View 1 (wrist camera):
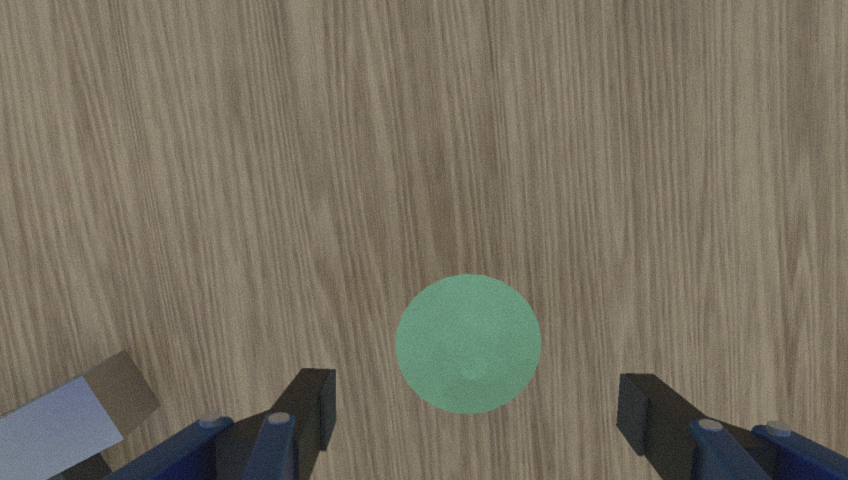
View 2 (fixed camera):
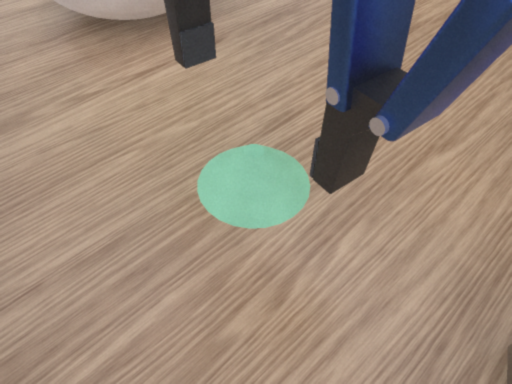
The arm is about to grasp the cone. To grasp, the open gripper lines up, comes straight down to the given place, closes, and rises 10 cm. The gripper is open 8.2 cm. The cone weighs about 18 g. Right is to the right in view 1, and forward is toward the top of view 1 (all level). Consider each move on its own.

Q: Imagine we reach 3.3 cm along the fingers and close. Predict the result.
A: It slips out of the fingers as they lift.

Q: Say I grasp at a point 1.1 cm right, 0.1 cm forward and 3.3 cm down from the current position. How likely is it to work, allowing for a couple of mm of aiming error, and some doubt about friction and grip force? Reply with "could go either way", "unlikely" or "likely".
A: unlikely
